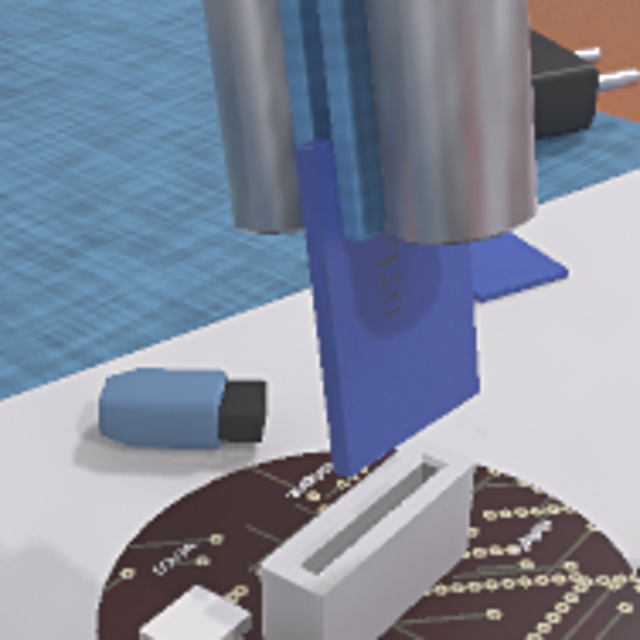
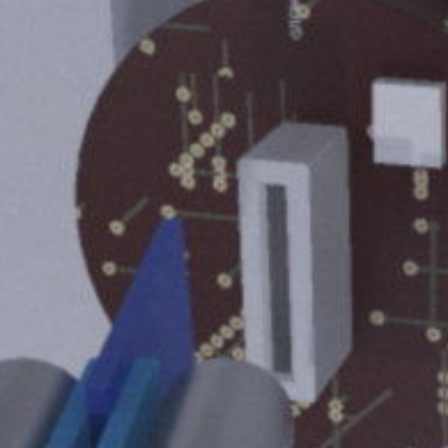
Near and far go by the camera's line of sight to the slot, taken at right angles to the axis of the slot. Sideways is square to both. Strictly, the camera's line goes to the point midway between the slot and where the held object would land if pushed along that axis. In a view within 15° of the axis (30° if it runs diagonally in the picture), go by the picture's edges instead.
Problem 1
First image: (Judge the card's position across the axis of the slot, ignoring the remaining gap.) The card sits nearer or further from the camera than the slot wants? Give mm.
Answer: Nearer, 5 mm.
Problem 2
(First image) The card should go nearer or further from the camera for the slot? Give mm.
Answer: Further, 5 mm.
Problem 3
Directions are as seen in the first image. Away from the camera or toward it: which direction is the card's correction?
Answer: Away from the camera.
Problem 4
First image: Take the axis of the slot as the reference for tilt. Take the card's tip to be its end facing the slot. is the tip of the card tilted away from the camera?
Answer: no
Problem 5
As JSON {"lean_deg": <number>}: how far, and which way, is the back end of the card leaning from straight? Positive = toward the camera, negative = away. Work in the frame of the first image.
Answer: {"lean_deg": -12}
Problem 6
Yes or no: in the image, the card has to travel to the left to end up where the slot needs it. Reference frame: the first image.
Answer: Yes
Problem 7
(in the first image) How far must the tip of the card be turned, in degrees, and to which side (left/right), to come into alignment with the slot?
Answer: 7 degrees, left
